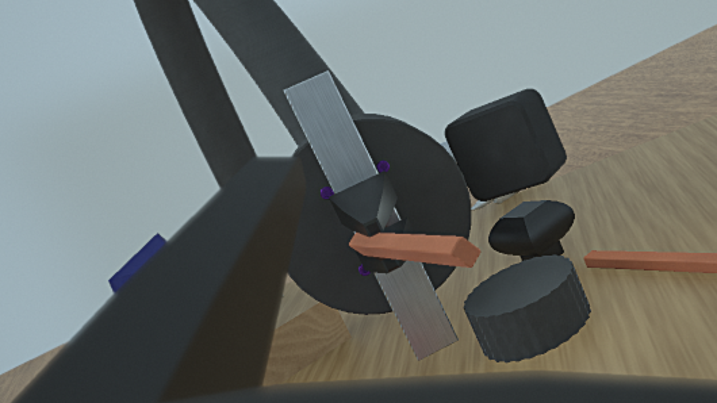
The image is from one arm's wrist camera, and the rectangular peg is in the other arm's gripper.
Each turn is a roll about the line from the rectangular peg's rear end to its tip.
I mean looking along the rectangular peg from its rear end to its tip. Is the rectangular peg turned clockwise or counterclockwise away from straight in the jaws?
Clockwise
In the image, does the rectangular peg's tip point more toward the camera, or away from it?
Toward
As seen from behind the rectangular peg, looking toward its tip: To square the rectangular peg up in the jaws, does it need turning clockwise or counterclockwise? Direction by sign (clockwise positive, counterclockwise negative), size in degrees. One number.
-29.1
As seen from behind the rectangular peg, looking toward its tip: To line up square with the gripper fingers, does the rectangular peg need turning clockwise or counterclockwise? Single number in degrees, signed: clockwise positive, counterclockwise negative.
-29.1
